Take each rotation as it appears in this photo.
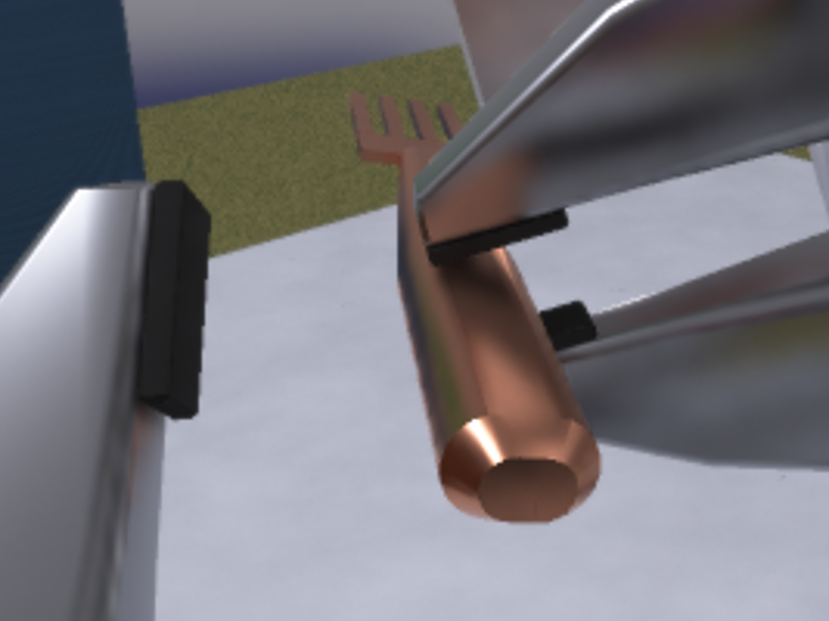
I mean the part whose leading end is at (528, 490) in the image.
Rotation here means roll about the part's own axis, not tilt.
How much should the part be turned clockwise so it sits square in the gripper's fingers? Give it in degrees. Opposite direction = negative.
-24
